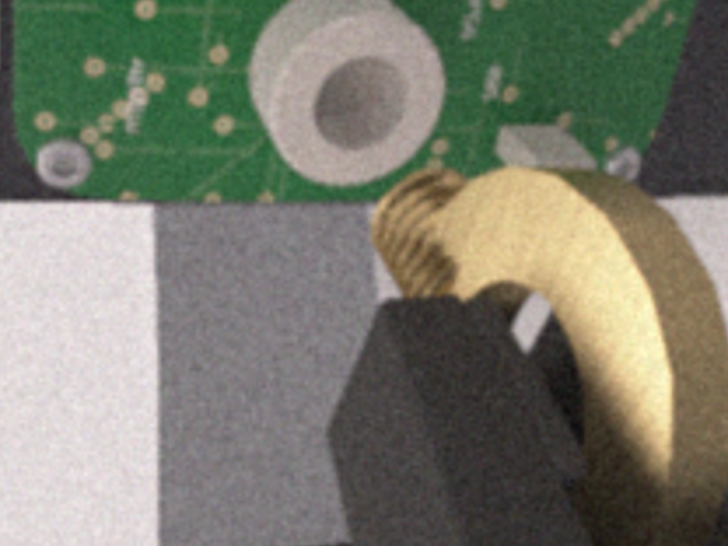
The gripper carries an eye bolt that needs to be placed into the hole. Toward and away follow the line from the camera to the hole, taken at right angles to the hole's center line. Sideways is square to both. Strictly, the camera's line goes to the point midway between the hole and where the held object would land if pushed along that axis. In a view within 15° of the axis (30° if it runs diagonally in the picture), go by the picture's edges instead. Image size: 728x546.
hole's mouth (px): (361, 104)
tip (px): (421, 213)
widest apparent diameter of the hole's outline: 102 px
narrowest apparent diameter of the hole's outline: 85 px
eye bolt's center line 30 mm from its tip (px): (589, 508)
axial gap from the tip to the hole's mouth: 18 mm
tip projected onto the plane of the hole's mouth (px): (351, 114)
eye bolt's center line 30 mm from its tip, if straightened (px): (593, 492)

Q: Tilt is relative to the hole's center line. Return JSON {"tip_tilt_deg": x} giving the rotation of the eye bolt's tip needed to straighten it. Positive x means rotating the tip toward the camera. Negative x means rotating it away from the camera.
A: {"tip_tilt_deg": -4}

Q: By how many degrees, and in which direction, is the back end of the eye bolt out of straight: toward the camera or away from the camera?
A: 4°, away from the camera

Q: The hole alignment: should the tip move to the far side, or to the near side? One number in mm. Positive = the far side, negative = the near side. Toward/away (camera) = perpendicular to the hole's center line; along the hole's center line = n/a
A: 0
